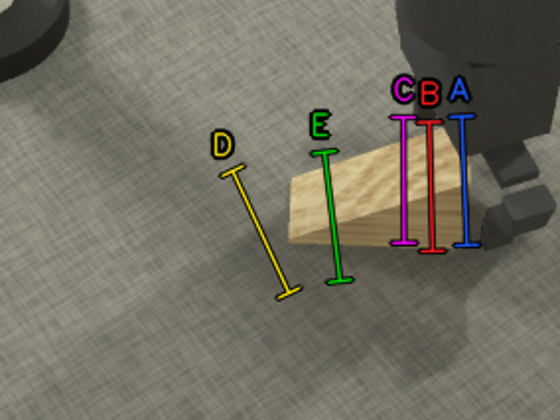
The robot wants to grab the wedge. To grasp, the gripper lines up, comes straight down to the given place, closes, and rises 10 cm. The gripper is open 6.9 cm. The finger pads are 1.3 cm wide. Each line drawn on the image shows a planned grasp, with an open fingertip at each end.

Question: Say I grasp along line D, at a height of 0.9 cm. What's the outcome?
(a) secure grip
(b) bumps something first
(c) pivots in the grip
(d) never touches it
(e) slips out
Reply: d
